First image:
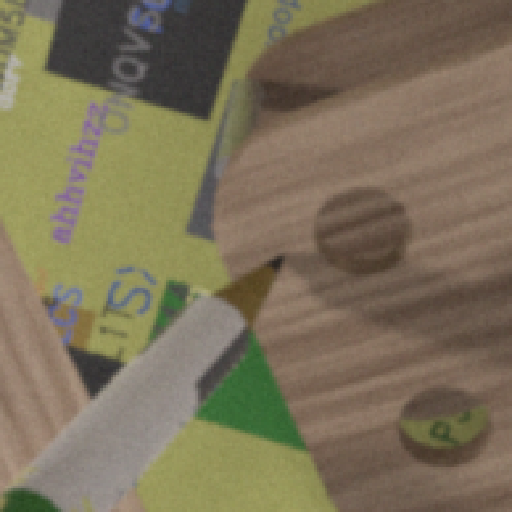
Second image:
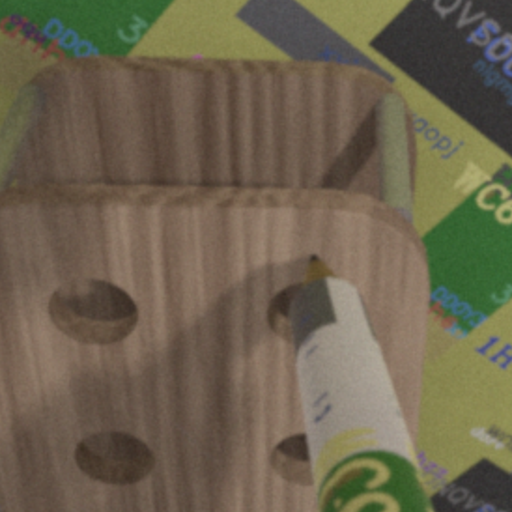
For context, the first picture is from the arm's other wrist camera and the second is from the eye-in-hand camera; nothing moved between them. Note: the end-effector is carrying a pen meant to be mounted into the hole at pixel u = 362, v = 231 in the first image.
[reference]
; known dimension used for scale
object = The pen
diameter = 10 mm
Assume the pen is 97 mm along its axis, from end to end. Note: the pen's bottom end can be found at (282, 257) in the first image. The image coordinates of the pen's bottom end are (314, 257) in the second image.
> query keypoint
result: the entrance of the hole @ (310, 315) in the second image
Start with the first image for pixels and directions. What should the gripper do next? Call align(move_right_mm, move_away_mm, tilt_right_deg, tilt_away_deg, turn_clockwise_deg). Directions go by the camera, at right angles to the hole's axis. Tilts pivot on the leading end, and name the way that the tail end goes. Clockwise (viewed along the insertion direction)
align(11.0, -4.4, 20, -3, 0)
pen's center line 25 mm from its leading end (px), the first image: (205, 340)
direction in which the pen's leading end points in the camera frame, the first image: [0.45, -0.37, 0.81]
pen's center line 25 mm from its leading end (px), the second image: (329, 321)
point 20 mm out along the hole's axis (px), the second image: (307, 409)
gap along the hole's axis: 0.0 cm
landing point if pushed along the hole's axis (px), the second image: (314, 255)
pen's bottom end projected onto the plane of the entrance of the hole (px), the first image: (282, 256)
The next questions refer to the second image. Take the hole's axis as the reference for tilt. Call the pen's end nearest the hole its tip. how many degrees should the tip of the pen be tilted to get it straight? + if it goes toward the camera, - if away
+19.6°
